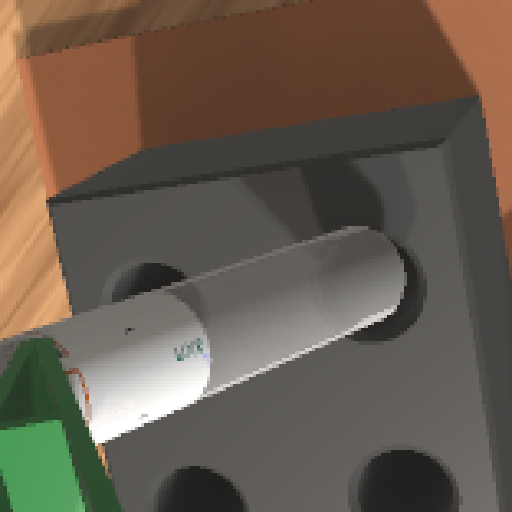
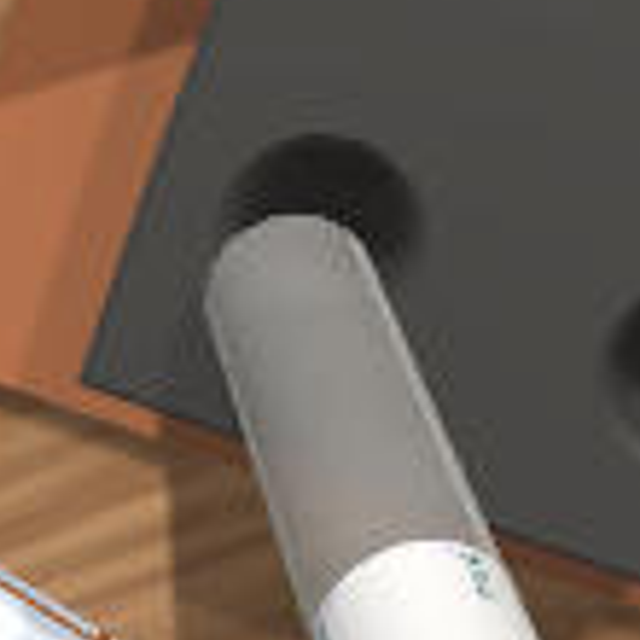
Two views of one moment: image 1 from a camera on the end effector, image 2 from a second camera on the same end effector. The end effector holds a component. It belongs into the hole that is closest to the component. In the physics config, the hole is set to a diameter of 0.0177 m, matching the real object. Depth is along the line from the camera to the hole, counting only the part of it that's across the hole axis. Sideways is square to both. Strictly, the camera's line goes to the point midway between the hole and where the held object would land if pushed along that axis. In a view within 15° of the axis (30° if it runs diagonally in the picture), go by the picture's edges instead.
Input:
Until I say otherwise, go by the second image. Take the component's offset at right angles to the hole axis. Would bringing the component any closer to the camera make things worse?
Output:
No
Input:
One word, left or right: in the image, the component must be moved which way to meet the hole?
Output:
right
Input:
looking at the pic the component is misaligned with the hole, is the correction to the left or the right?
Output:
to the right
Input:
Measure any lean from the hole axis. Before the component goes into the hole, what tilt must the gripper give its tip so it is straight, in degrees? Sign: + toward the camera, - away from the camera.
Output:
-7°
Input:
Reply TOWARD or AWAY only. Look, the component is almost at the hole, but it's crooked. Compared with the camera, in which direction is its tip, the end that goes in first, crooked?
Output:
TOWARD
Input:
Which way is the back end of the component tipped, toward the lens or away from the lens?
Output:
Away from the lens
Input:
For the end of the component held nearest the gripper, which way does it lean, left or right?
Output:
right
